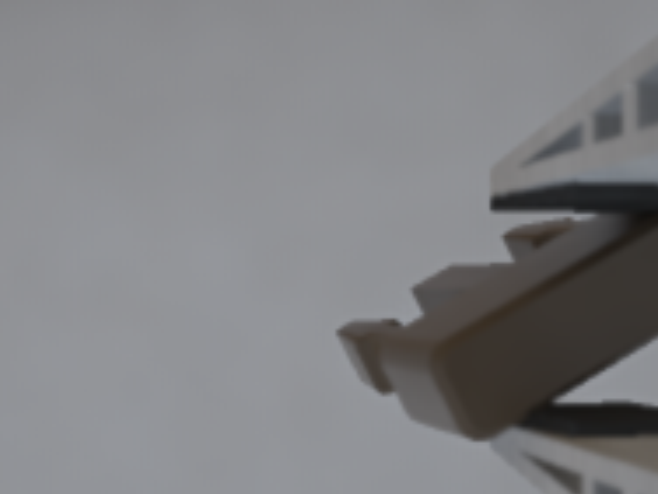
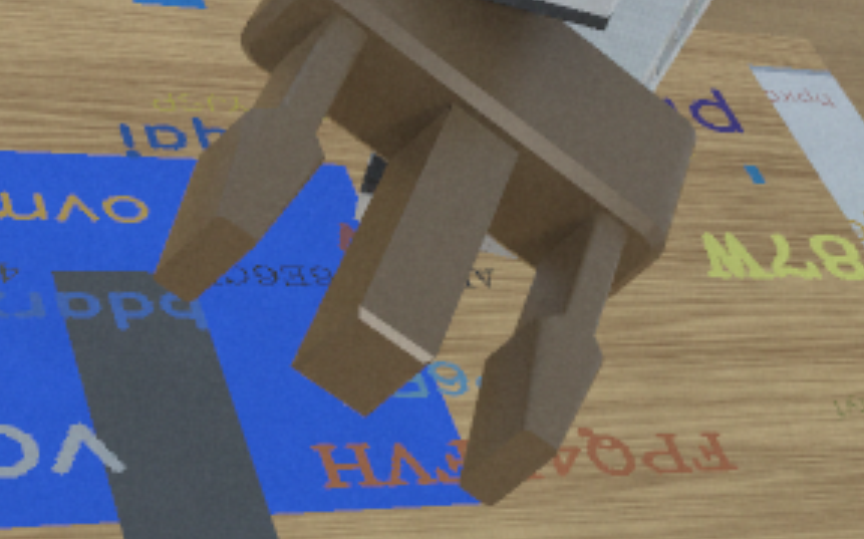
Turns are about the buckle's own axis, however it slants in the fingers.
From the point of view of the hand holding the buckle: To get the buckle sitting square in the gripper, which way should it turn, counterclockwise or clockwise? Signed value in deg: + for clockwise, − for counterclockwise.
29
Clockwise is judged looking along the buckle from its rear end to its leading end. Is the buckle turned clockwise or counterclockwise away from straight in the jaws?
Counterclockwise
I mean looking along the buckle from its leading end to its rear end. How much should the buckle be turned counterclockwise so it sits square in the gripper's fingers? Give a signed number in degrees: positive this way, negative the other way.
29
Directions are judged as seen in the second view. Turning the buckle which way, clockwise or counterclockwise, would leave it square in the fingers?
Counterclockwise
